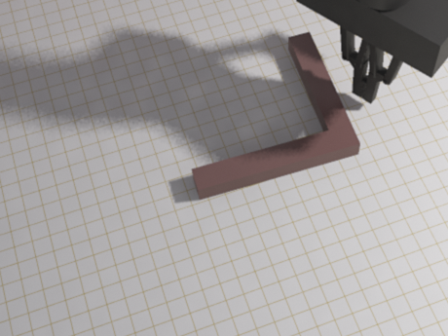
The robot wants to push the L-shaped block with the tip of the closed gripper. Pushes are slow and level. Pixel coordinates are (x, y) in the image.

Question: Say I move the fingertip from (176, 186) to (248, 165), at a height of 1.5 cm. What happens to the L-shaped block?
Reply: It slides, and turns counterclockwise by about 10° (seen from above).
